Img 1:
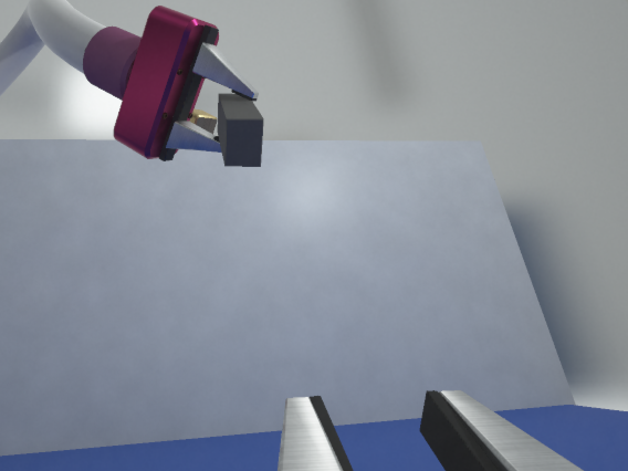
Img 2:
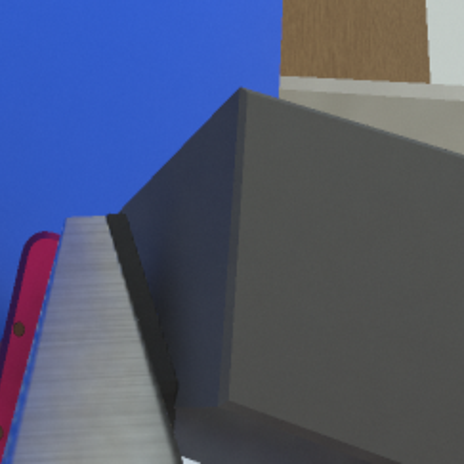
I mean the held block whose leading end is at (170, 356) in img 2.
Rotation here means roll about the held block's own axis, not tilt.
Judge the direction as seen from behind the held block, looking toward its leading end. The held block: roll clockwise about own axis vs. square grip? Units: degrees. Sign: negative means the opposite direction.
+19
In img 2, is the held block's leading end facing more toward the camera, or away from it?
Away
